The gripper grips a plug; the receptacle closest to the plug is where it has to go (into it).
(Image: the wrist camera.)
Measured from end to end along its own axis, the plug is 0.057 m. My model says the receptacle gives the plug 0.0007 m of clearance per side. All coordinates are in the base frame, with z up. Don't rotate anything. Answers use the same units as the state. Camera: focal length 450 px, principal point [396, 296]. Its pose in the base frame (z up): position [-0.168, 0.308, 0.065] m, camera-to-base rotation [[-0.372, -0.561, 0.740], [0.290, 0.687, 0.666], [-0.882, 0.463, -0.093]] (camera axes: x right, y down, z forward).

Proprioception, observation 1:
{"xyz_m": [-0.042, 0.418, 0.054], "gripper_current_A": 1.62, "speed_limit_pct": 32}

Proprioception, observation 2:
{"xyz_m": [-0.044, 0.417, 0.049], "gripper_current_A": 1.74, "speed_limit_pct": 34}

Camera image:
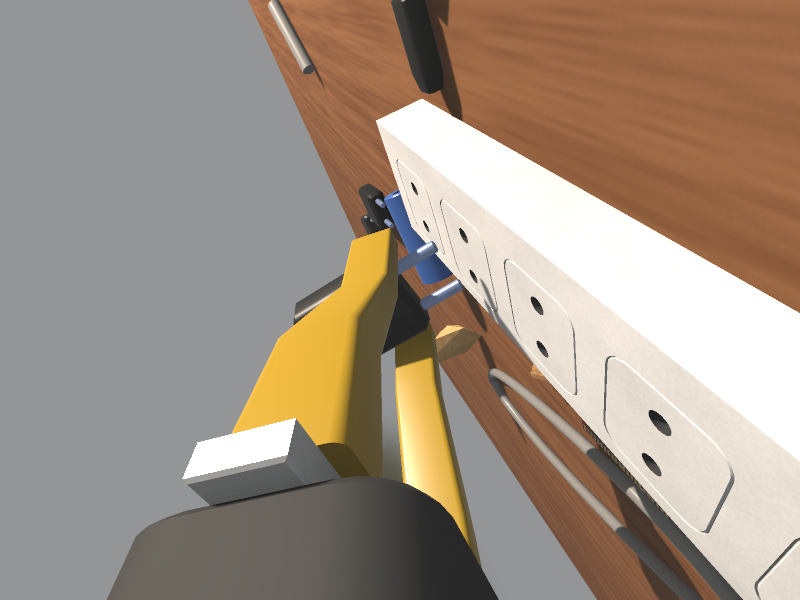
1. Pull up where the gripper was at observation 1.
[-0.042, 0.418, 0.054]
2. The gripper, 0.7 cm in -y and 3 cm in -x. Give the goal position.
[-0.074, 0.410, 0.049]
